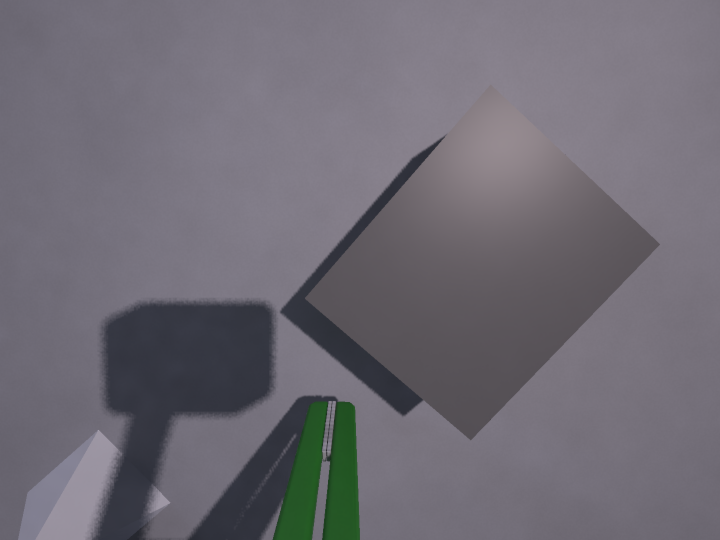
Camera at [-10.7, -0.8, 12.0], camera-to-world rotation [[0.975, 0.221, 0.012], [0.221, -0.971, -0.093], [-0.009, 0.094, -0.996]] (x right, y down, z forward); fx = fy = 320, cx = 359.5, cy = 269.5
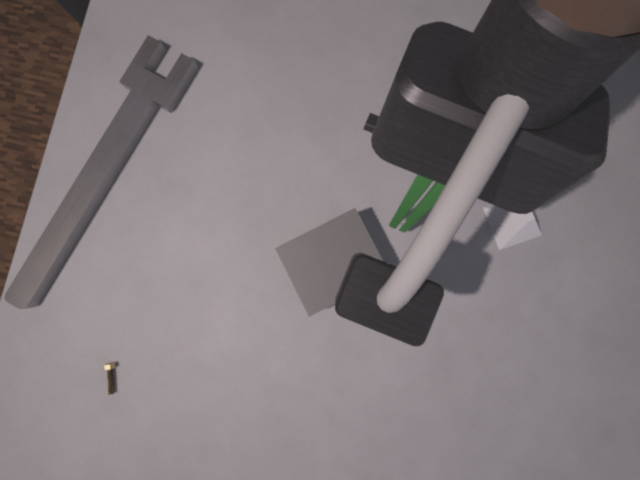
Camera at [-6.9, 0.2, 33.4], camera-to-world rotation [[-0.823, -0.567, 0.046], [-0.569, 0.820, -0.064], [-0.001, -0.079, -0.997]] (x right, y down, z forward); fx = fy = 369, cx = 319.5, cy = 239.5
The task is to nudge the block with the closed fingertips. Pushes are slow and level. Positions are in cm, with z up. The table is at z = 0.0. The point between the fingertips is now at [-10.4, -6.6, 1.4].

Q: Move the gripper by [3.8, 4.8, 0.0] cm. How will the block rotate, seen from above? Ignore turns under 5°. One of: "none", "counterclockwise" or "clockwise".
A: counterclockwise

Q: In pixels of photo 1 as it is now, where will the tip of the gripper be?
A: [473, 297]

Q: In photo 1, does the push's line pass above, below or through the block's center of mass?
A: Below it

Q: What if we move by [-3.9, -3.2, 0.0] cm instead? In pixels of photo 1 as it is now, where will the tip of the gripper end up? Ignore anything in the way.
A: [205, 466]
